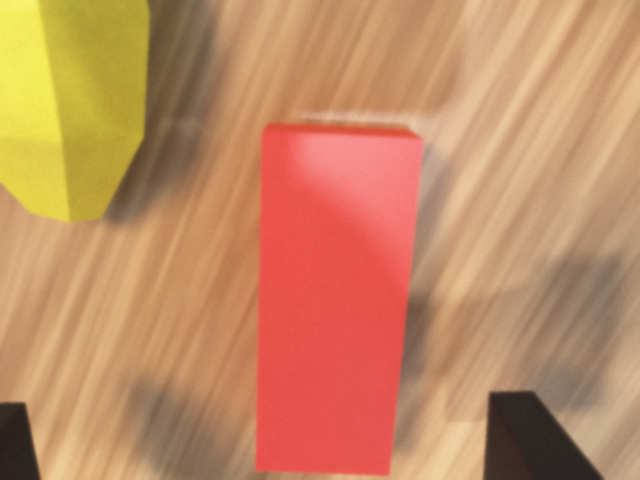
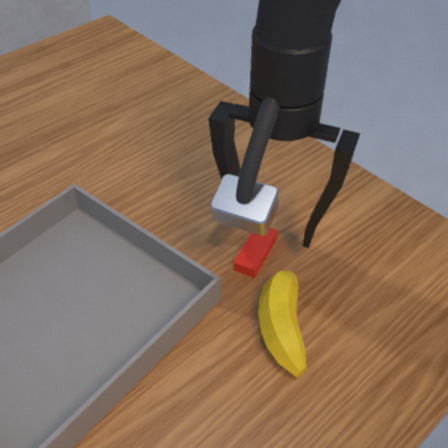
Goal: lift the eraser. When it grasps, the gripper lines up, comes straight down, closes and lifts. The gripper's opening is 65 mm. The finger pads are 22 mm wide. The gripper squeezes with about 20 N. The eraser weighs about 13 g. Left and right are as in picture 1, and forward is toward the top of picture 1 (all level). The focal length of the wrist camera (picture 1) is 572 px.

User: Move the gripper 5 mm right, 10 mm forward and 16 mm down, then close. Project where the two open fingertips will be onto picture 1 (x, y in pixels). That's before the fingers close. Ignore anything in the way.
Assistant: [103, 353] and [489, 344]

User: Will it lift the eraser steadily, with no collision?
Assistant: Yes.
